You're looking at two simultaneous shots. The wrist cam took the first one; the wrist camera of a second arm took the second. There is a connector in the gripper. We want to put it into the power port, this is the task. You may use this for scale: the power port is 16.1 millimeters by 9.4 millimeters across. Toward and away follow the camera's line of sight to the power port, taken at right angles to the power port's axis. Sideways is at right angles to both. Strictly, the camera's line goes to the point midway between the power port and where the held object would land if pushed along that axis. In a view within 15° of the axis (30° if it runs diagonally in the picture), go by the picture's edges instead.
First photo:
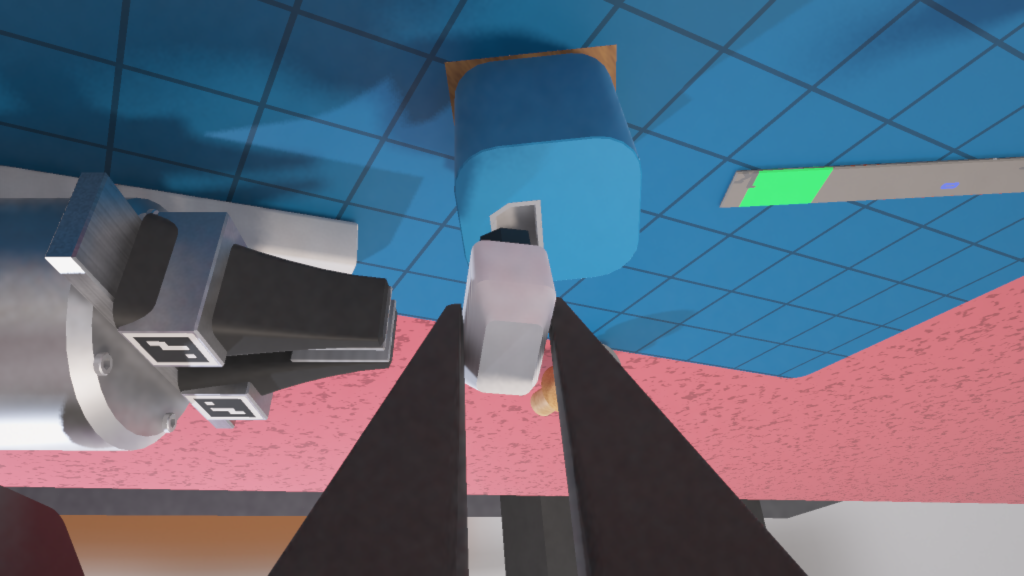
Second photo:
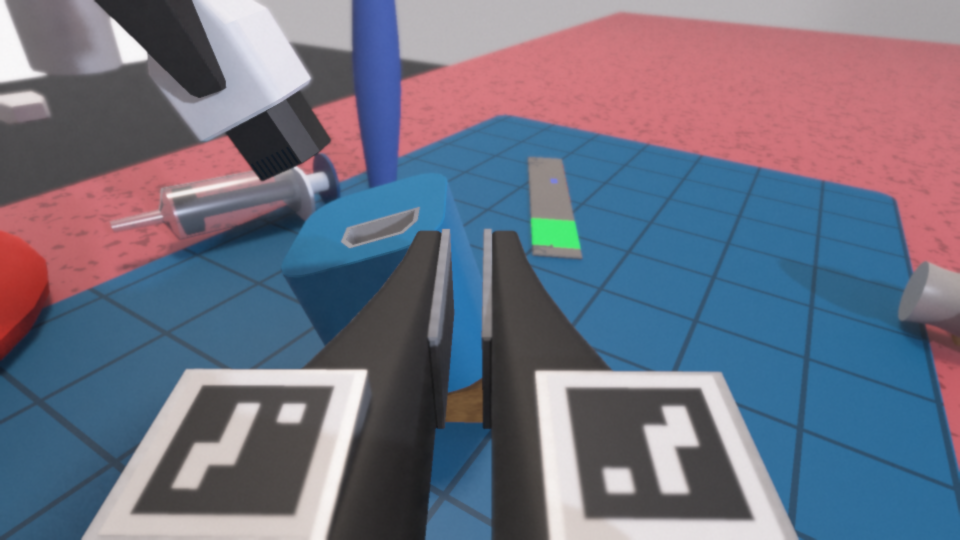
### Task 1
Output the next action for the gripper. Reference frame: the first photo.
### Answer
Swing the connector's back end 9.4° farther from the camera, pivoting on its tip. Turn it 14.3° counterclockwise, as seen from its back end. Shift the connector 4.4 mm right and 9.6 mm farther from the camera. Then push it straight in.
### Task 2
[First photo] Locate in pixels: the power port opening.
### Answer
(517,235)
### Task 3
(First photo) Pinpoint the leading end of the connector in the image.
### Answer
(499,262)
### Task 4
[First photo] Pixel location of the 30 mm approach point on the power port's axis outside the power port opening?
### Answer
(526,327)
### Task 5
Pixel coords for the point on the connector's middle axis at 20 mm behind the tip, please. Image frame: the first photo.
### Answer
(504,319)
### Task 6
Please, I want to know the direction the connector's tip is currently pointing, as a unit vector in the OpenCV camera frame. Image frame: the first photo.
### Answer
[-0.07, -0.54, 0.84]
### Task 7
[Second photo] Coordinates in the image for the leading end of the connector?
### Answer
(292,163)
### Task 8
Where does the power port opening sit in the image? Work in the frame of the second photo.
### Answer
(379,228)
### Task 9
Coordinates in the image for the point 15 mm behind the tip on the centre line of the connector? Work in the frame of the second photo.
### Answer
(245,94)
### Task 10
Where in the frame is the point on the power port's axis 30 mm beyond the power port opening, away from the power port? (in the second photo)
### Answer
(322,99)
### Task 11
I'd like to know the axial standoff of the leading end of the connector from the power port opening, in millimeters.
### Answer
20.8
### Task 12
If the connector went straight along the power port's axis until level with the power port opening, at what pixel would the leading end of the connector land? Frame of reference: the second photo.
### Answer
(336,249)
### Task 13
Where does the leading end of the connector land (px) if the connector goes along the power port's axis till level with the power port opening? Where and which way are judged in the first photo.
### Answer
(495,202)
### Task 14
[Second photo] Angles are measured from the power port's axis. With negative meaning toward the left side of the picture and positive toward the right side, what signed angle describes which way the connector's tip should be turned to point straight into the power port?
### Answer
-8.3°
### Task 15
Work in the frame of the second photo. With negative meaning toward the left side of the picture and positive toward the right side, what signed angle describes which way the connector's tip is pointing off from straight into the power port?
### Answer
+8.3°
